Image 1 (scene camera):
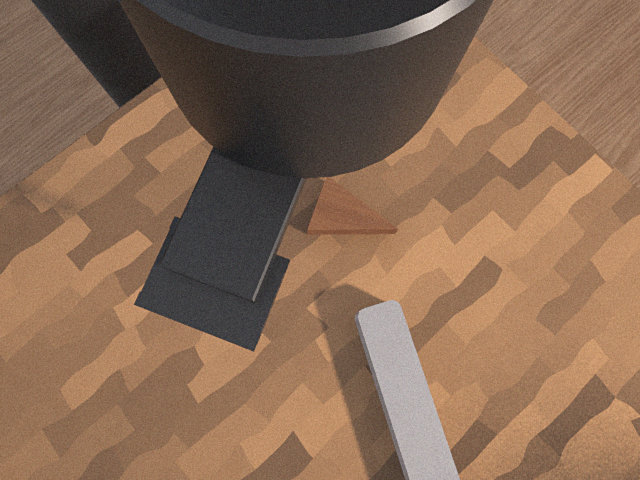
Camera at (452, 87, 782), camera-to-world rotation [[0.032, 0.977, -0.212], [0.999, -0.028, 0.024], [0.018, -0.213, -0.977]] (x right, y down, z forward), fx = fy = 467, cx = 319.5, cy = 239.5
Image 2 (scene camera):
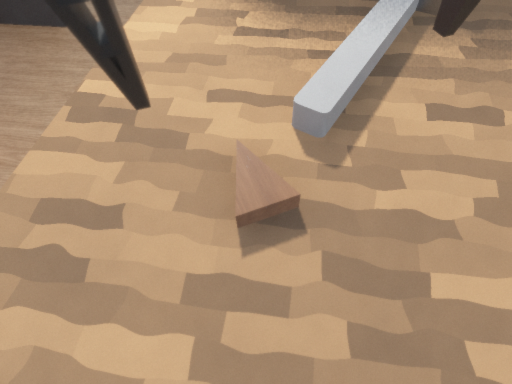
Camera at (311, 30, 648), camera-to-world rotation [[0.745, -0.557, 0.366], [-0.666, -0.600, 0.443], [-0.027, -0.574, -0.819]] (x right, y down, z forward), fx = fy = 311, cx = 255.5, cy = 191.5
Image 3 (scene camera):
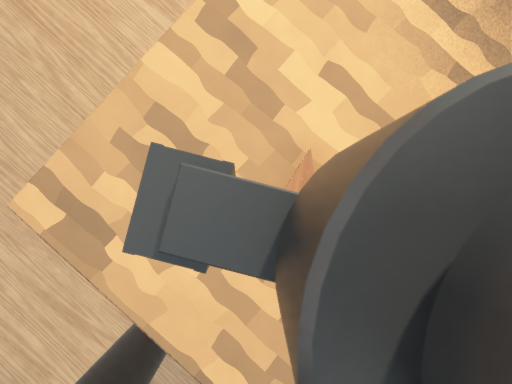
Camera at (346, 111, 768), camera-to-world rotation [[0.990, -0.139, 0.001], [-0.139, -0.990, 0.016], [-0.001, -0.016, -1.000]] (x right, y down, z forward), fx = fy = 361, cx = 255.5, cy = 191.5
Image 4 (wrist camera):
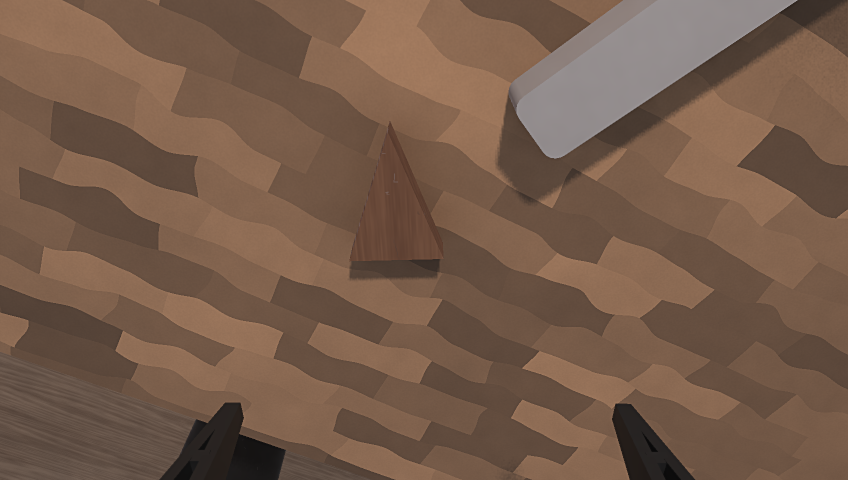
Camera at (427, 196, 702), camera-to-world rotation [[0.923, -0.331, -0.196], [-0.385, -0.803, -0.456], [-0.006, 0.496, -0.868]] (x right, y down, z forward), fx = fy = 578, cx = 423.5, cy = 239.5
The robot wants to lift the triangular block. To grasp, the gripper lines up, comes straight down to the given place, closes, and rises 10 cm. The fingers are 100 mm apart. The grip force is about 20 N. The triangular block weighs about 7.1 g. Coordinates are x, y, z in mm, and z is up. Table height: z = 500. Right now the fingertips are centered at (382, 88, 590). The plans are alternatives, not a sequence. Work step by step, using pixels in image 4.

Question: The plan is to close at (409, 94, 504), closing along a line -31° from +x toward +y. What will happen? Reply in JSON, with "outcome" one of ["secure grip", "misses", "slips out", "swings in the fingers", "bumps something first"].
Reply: Open fingertips: (357, 195) and (612, 231)
Their height above the table: 4 mm
Way in: clear.
The fingers overlap it by 9 mm from their tips.
Width at the pads: 24 mm
Once gripped, the pads press on it about 20° from head-on.
Weight: about 7.1 g
Center of mass: (394, 213), 4 mm horizontally from the middle of where it's gripped
The pads can hold that.
Answer: {"outcome": "secure grip"}

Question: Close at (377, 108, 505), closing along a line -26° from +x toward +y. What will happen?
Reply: Open fingertips: (265, 204) and (526, 219)
Their height above the table: 5 mm
Way in: clear.
The fingers overlap it by 8 mm from their tips.
Width at the pads: 27 mm
Once gripped, the pads press on it about 20° from head-on.
Weight: about 7.1 g
Center of mass: (394, 213), 1 mm horizontally from the middle of where it's gripped
The pads can hold that.
Answer: It's held firmly, and lifts cleanly.

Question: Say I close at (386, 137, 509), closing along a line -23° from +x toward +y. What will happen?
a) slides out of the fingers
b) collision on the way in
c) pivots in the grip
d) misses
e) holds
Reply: Open fingertips: (242, 141) and (527, 141)
Their height above the table: 9 mm
Way in: a finger hits the hammer at (538, 144).
Answer: b
